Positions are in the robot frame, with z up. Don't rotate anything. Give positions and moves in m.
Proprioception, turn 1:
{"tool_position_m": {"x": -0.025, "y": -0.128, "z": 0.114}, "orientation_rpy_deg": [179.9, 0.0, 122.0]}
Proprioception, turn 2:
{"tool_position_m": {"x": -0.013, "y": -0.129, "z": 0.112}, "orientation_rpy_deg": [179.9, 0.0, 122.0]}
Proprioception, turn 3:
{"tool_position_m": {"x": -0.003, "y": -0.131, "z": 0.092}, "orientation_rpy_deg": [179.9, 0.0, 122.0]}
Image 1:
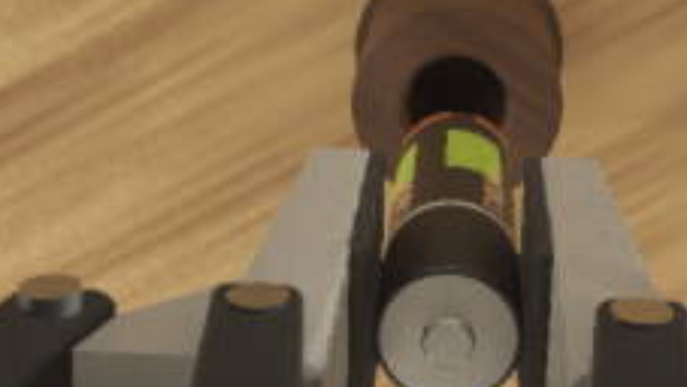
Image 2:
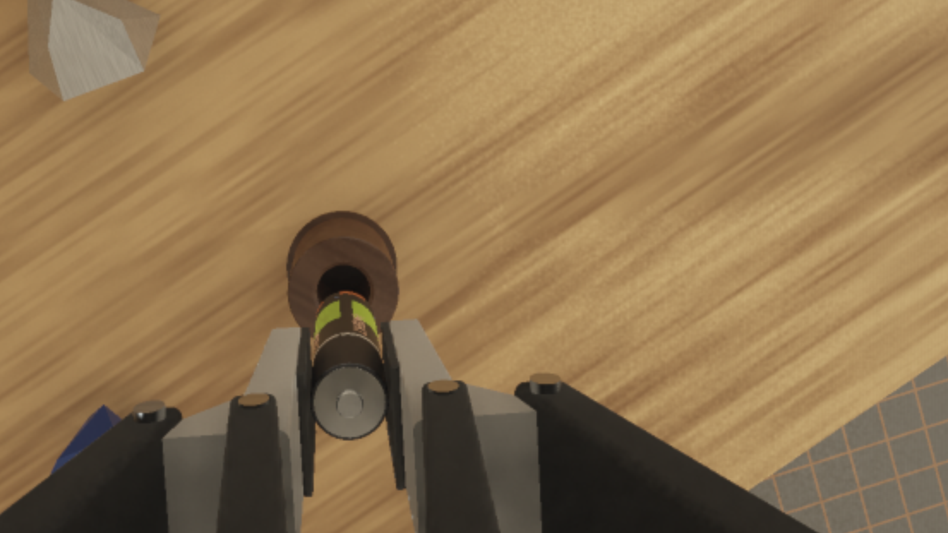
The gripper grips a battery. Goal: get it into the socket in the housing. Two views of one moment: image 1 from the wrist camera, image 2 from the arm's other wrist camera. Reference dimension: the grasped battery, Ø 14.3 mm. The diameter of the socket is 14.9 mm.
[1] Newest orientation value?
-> [179.9, 0.0, 122.0]
